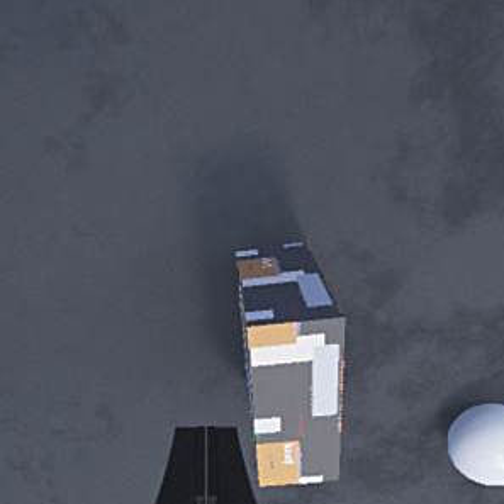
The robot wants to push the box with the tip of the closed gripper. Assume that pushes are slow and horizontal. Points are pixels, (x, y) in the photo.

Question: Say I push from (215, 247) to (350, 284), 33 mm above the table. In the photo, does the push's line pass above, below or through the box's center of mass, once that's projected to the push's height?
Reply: Above it

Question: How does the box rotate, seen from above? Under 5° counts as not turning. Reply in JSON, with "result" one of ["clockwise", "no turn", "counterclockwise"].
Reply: {"result": "clockwise"}
